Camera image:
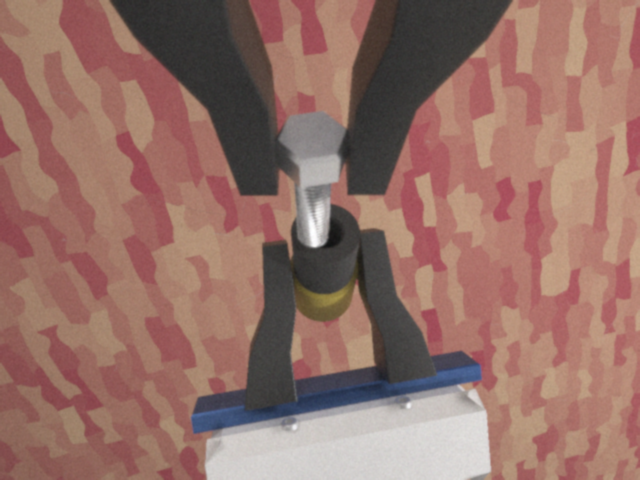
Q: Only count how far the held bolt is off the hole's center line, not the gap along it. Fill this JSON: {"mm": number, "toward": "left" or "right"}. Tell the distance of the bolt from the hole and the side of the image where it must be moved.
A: {"mm": 3.3, "toward": "right"}
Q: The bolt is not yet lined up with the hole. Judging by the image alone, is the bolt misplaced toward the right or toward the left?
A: Toward the left
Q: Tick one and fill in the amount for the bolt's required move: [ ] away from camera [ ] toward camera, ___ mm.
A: Away from camera, 2.4 mm
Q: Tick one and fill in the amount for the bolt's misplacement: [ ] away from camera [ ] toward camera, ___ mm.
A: Toward camera, 2.4 mm
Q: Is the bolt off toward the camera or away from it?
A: toward
